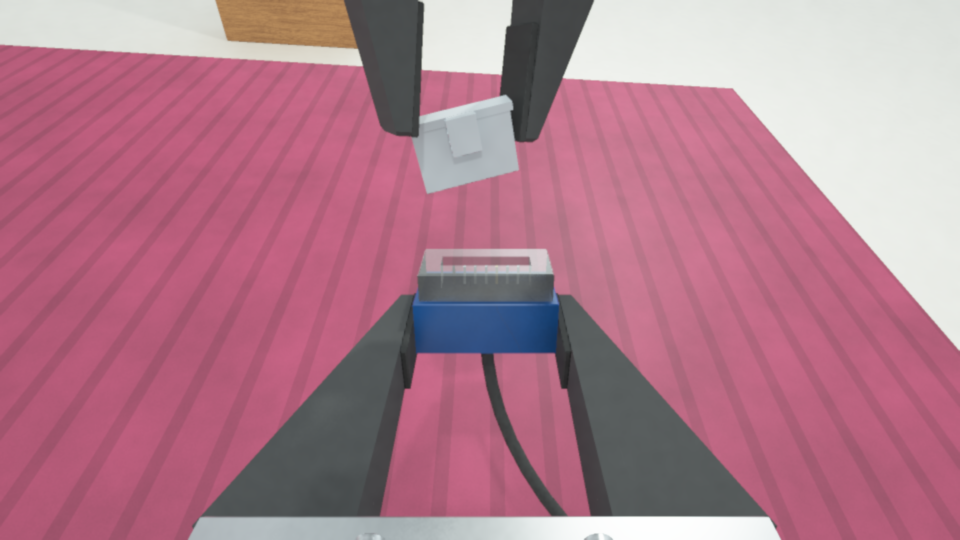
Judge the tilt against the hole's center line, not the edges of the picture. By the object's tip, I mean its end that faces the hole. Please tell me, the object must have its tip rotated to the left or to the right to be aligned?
To the left.
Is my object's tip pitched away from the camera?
Yes.
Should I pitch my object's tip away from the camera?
No.
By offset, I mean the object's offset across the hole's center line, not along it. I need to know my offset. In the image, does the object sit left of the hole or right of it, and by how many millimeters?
Left of it, 3.7 mm
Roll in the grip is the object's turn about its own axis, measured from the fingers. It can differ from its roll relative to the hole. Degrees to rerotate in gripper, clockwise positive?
-13.8°
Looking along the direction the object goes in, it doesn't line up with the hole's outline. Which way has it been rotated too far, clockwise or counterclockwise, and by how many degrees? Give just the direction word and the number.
counterclockwise 11.7
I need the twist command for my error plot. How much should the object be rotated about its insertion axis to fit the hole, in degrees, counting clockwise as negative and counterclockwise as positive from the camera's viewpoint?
-11.7°
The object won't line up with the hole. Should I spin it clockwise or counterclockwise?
Spin it 11.7° clockwise.
